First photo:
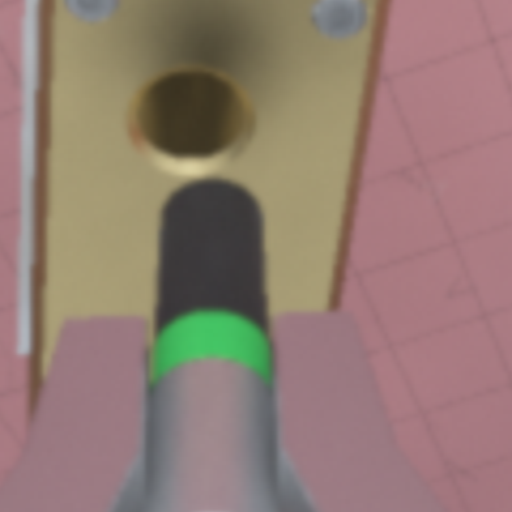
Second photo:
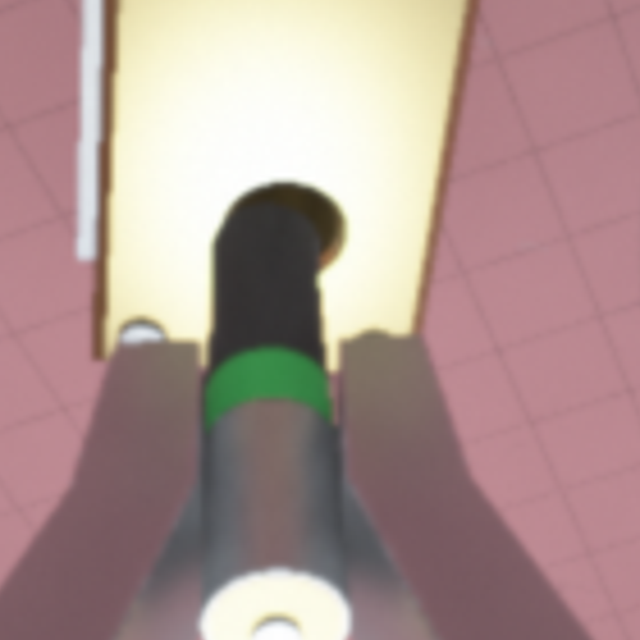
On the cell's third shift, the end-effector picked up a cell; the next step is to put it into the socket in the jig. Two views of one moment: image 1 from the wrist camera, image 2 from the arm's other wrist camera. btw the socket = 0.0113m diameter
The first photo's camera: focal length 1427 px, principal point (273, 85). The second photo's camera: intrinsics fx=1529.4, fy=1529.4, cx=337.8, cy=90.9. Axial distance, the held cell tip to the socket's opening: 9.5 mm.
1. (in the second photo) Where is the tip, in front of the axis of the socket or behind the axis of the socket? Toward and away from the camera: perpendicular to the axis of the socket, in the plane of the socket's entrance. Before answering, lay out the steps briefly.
The second photo: tip at (264, 246), socket at (284, 232)
The first photo: tip at (211, 217), socket at (191, 121)
Let g be the gap along the axis, d the offset away from the second photo's camera, and s the offset to the right in the second photo
s ≈ -2.0 mm
In the second photo it looks 1.2 mm out along the axis: 0.59 g + 0.8 d + 0.01 s = 1.2
In the first photo it looks 9.7 mm out along the axis: 0.54 g - 0.84 d + 0.03 s = 9.7
Solving: g = 9.5 mm, d = -5.5 mm
Answer: in front

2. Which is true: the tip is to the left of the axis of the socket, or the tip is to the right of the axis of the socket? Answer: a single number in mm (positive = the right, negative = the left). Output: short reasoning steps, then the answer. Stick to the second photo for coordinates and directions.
Tip at (264, 246), socket at (284, 232)
Gap along the axis ≈ 9.5 mm
Pushed straight in, it lands at (263, 189)
Its miss has a component of 19.7 px to the left
Scale that way ≈ 9.93 px/mm
Offset = 19.7 / 9.93 = 2.0 mm
Answer: -2.0
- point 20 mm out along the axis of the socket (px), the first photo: (190, 238)
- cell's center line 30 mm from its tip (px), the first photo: (211, 434)
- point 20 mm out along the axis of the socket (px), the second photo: (288, 364)
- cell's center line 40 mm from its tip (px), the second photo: (274, 581)
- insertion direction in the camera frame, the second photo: [-0.05, -0.52, 0.85]
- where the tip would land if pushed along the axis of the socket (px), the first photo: (211, 164)
